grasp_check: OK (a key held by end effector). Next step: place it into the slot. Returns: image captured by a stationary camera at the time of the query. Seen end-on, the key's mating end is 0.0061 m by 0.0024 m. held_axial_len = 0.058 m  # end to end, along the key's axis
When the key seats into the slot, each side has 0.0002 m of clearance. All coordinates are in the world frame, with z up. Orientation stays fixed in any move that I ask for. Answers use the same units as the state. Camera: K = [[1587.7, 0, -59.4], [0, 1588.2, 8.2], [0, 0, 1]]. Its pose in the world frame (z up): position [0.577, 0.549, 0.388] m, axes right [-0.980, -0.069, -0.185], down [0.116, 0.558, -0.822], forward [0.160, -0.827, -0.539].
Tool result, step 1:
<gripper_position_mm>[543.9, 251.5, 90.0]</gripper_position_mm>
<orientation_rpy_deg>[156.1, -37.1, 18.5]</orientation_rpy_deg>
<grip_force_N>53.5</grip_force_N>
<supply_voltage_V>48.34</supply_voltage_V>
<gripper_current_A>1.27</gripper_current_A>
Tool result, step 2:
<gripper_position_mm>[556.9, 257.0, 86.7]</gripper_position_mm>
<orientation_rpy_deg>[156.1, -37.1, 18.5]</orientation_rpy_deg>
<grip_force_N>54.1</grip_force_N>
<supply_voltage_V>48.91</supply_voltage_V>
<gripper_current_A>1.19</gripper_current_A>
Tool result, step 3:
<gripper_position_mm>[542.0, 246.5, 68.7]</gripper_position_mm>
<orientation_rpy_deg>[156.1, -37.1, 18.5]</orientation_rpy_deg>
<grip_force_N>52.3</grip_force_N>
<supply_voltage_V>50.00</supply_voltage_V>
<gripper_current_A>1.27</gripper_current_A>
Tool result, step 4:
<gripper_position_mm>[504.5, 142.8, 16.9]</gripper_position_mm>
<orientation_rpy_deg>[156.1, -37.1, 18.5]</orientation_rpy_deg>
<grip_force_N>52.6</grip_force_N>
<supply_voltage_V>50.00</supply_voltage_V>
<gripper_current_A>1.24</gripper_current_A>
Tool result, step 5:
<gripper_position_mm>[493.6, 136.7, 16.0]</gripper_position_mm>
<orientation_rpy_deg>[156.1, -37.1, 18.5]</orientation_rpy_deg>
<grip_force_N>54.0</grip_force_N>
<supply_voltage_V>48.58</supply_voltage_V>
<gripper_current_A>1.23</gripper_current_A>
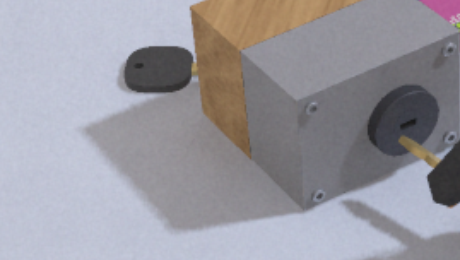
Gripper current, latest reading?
1.23 A
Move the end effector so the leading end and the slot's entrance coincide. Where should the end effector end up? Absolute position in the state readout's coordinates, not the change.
[490.0, 129.2, 16.0]
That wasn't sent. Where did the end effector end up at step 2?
[556.9, 257.0, 86.7]
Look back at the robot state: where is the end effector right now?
[493.6, 136.7, 16.0]
